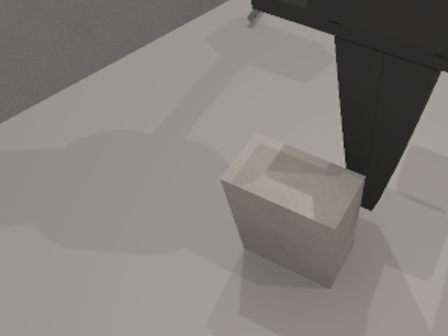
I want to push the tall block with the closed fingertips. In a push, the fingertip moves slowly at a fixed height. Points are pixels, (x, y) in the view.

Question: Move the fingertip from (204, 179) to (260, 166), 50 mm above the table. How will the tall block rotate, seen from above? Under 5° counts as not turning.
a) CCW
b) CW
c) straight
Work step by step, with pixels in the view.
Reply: In the view, it goes mostly right.
The center of mass is at (296, 217). Projected to the push's height, it's at (294, 194).
The push's line passes above the center of mass.
Pushing right, above the center of mass, turns it clockwise.
Answer: b
